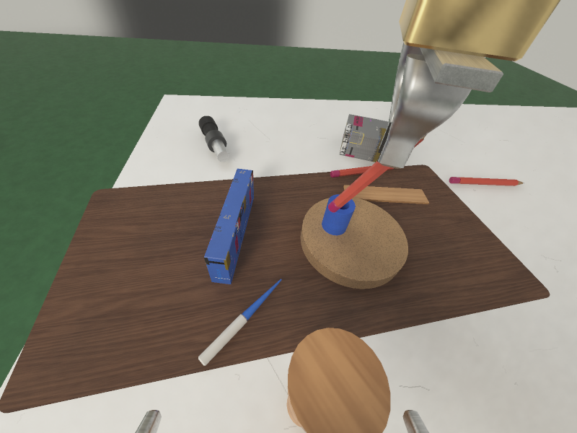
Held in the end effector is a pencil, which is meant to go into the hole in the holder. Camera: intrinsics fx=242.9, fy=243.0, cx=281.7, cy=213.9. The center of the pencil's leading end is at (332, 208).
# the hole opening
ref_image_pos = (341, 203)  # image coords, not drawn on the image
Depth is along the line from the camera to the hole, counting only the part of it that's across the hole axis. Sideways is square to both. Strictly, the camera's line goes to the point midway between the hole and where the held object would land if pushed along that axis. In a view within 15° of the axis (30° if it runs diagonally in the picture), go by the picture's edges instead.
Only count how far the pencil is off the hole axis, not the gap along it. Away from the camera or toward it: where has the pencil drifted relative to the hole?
Toward it
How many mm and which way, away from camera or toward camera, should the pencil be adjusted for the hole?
13.6 mm away from the camera.
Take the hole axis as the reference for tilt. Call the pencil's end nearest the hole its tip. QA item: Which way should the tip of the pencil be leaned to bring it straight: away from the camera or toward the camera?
The tip should be leaned 7° toward the camera.
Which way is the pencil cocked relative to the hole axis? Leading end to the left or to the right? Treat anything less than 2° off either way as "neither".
Left
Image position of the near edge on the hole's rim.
(340, 209)
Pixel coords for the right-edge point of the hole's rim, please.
(349, 206)
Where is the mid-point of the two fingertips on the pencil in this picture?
(389, 159)
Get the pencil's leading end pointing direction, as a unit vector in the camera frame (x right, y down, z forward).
[-0.35, 0.43, 0.83]
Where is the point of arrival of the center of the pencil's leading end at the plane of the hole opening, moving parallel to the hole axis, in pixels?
(331, 210)
